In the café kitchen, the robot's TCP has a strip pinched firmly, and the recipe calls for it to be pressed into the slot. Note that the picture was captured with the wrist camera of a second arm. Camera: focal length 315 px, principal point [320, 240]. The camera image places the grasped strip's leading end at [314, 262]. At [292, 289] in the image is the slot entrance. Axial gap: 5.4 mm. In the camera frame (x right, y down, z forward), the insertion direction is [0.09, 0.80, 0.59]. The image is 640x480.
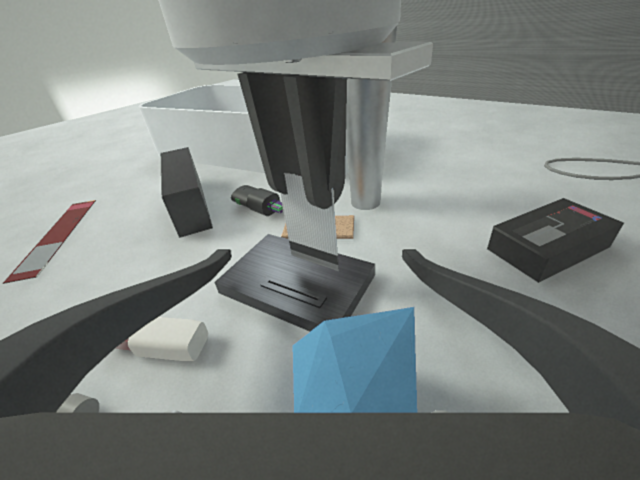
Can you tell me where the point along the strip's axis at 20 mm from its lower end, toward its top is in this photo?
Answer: [310, 230]
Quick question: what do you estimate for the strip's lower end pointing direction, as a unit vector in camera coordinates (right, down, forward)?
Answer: [0.09, 0.80, 0.59]
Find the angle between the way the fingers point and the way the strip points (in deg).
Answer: 0.0
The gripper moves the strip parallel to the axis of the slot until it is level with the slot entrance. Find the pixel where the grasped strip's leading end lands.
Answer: [315, 270]
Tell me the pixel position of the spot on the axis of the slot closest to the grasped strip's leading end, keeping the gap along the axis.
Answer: [290, 281]
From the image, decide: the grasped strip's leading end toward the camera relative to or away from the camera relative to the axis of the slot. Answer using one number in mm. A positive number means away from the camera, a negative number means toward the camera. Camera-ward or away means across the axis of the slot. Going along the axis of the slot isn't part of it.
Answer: 11.3
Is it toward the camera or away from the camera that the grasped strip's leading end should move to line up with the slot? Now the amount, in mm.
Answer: 11.3 mm toward
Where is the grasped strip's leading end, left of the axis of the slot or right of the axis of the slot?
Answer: Right
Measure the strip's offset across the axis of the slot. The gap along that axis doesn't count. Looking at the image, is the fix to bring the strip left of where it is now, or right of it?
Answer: The fix is to bring it left.
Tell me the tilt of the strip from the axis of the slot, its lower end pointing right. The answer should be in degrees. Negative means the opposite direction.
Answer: 0.0
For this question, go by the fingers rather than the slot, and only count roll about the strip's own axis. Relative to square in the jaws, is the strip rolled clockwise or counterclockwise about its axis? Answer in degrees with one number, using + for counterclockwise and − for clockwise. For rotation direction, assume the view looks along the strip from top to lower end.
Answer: 9.9
